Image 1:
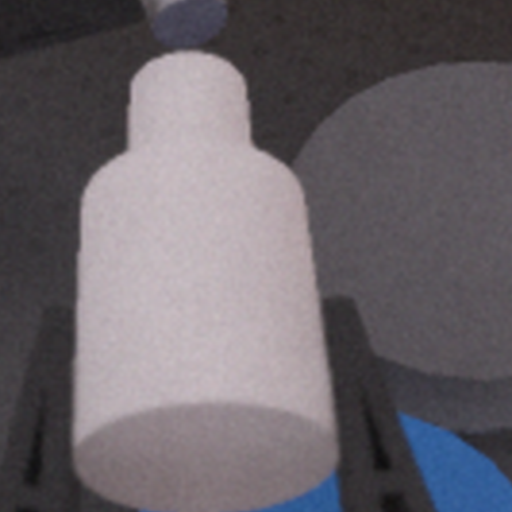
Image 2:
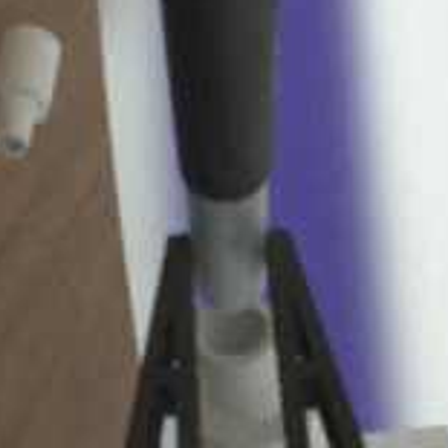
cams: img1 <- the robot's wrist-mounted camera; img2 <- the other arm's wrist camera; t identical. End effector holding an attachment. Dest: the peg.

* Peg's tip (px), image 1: x=190, y=21
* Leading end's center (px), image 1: x=188, y=92
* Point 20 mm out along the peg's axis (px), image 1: x=231, y=128
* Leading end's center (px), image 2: x=234, y=329
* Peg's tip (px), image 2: x=230, y=283
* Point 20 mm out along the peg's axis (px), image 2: x=232, y=324
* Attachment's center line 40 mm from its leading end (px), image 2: x=266, y=429
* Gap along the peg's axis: 12.5 mm
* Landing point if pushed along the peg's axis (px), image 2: x=233, y=303
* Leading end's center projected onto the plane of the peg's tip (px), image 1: x=164, y=27
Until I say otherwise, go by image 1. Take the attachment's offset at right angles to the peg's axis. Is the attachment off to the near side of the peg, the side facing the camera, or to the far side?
near
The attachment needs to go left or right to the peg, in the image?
Right
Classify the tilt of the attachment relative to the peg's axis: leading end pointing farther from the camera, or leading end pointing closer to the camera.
Farther
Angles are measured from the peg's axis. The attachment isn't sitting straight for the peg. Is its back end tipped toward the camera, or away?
Toward
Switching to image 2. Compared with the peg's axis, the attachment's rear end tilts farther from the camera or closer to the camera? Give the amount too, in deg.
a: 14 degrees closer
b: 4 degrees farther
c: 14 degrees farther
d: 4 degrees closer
a
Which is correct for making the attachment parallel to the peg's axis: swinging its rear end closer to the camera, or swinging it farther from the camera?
Farther
